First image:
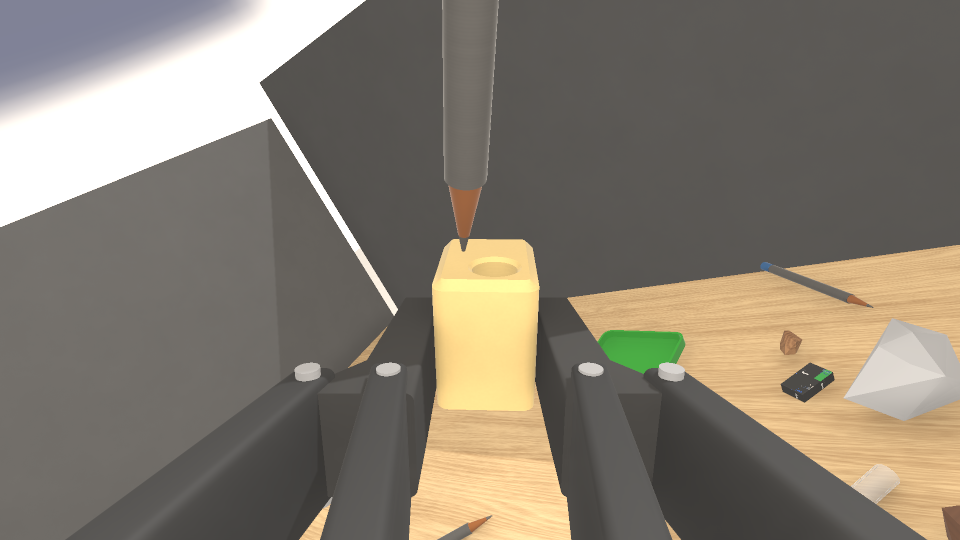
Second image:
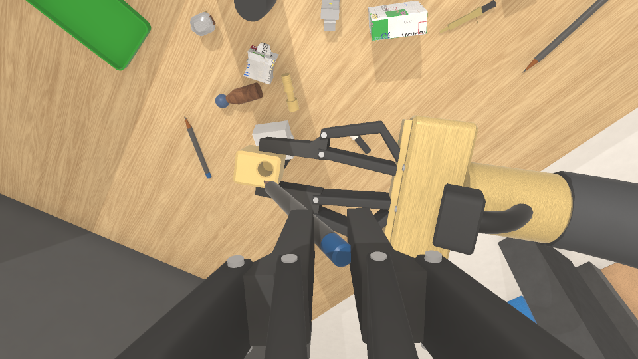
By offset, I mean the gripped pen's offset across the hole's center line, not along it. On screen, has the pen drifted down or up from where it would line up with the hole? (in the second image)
Down
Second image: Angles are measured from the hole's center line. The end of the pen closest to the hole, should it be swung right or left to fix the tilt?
It should be swung right.
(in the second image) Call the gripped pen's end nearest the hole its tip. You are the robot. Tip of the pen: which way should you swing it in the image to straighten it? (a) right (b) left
a
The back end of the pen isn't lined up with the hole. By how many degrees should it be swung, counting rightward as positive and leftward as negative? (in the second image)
-23°
